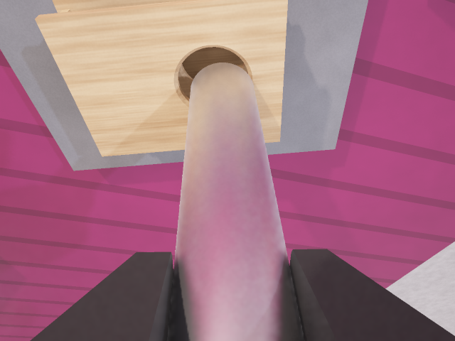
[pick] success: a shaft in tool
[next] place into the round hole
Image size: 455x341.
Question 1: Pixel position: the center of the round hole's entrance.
x=213, y=82
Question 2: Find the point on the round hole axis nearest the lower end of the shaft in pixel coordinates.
x=213, y=86
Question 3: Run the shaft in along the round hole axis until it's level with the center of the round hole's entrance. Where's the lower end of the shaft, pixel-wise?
x=222, y=89
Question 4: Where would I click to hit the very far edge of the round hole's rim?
x=214, y=112
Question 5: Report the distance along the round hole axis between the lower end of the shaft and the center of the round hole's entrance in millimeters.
2.5 mm
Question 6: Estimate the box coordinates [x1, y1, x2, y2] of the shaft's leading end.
[190, 62, 253, 119]
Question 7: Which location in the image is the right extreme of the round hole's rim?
x=248, y=81
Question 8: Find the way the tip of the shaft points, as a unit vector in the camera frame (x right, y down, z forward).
[-0.03, -0.67, 0.74]
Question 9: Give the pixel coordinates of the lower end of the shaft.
x=222, y=92
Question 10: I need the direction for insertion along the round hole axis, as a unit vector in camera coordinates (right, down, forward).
[-0.04, -0.72, 0.70]
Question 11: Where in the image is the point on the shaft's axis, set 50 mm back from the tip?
x=227, y=183
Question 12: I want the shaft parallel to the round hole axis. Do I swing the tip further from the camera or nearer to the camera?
Nearer
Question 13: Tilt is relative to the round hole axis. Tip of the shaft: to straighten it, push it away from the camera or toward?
Toward
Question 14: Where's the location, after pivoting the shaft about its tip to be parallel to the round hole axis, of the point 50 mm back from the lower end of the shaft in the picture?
x=227, y=190
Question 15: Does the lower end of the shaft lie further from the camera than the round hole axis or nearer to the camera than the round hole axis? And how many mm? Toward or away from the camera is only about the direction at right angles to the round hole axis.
Further, 3.0 mm
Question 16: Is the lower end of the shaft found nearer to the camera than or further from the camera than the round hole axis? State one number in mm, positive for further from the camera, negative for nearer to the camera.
3.0
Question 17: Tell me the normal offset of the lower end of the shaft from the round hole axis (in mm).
4.5 mm
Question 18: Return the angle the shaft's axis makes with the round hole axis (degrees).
3°
